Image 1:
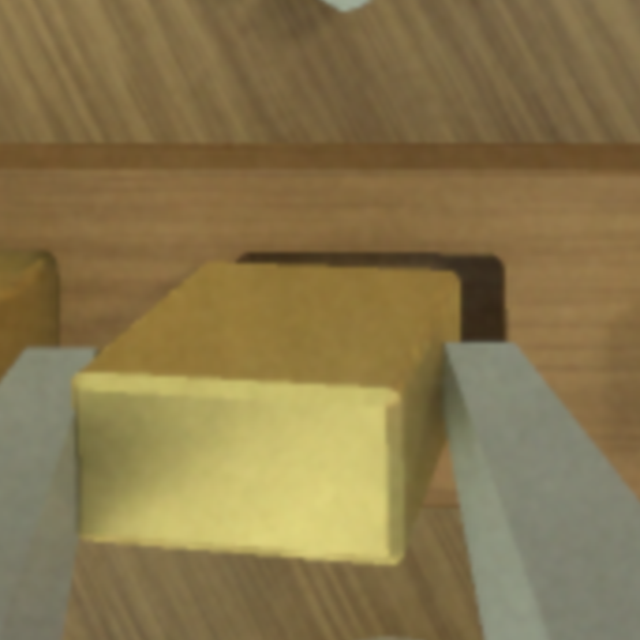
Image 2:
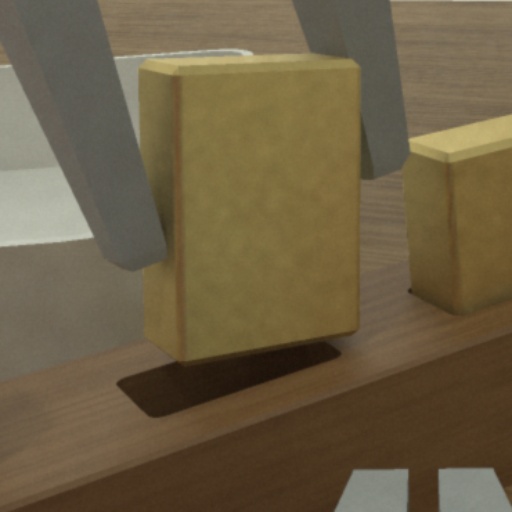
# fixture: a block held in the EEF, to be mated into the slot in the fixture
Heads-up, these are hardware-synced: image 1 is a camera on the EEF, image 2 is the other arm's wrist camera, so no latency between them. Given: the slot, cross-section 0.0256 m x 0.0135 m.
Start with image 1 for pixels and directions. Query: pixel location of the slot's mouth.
(369,325)
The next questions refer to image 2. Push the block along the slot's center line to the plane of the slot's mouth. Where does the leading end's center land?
(256,360)
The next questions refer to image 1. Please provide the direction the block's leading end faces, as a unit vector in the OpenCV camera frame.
[0.22, -0.03, 0.97]
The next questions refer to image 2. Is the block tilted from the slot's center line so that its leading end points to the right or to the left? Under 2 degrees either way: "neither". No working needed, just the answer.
Left
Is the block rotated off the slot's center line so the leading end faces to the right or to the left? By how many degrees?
Left, 6 degrees
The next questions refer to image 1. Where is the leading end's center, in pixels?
(330,330)
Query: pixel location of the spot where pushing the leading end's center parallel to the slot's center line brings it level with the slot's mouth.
(332,323)
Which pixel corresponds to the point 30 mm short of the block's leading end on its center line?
(248,445)
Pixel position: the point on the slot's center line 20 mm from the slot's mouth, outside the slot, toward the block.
(357,382)
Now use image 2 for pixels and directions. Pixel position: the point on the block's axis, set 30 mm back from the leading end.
(251,101)
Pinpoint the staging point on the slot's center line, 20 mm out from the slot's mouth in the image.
(211,215)
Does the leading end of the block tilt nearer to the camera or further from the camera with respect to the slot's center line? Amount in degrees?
Nearer, 5 degrees
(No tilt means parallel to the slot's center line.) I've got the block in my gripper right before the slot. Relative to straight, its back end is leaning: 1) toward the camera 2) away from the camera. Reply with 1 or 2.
2
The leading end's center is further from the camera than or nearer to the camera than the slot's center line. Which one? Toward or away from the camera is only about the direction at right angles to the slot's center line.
Further
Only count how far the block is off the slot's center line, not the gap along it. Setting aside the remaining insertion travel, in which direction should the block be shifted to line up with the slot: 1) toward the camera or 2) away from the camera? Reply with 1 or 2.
1
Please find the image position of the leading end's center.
(253,339)
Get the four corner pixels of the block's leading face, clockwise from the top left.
(152,343), (313,315), (352,335), (184,366)
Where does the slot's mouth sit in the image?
(230,368)
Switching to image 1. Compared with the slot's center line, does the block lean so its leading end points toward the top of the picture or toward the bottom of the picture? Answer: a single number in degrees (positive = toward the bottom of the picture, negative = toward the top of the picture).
-3
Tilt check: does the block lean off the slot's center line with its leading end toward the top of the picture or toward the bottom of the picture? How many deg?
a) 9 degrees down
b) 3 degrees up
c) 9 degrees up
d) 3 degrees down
b
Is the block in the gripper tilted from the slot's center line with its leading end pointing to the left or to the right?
Right
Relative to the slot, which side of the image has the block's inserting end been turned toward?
Right
